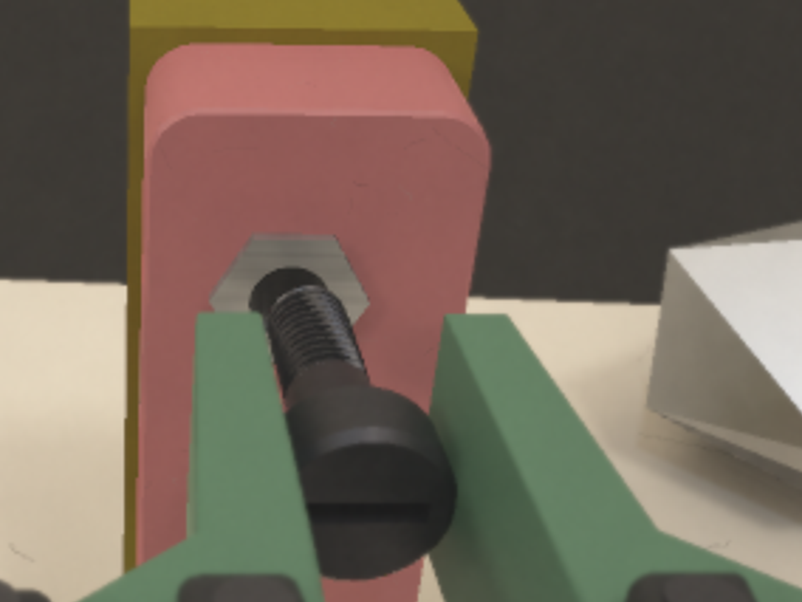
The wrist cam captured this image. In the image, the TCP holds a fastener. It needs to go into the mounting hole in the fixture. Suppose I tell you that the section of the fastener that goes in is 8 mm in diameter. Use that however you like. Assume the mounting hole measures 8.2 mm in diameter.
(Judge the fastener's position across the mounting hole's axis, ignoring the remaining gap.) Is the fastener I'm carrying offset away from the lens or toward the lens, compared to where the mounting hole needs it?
It's offset toward the lens.

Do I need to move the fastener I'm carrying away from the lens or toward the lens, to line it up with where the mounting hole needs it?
I need to move it away from the lens.

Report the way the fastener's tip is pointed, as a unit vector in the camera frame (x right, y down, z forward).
[-0.03, -0.54, 0.84]

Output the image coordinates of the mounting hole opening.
[289, 302]

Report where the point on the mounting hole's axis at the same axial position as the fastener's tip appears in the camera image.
[295, 332]

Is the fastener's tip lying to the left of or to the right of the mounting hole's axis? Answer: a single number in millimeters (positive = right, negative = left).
1.2

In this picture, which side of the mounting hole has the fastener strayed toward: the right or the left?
It has strayed toward the right.

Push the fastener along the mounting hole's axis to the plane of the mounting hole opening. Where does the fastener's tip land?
[299, 290]

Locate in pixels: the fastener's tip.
[305, 319]

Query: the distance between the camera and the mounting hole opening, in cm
13.9 cm

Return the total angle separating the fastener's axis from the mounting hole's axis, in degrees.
2.4°
